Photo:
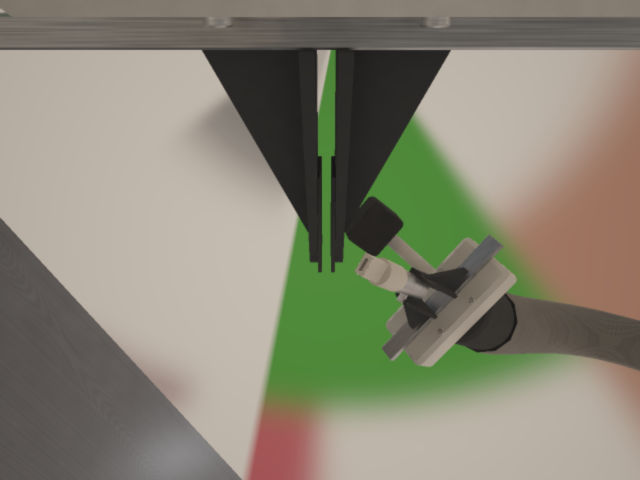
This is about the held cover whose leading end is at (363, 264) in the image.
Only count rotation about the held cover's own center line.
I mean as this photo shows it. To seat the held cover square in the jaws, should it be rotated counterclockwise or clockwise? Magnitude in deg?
12.9° clockwise

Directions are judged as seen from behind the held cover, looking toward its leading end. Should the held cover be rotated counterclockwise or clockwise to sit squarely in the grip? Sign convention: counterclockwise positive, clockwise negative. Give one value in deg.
+12.9

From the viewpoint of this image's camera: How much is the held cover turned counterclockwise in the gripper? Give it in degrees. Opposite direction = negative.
+12.9

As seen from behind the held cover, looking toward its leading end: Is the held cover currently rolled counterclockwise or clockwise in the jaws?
clockwise
